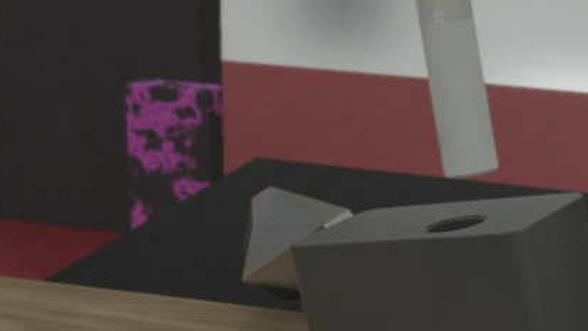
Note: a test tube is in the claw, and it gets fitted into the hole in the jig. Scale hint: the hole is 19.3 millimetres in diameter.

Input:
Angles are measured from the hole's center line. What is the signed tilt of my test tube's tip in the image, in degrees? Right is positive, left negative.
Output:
-2°
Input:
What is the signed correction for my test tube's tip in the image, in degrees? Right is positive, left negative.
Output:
2°
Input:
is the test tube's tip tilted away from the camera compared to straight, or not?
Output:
no
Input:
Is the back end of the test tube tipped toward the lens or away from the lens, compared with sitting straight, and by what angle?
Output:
Away from the lens, 3°
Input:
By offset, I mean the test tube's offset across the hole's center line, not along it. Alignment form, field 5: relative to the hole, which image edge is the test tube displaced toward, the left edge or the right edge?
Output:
Right edge
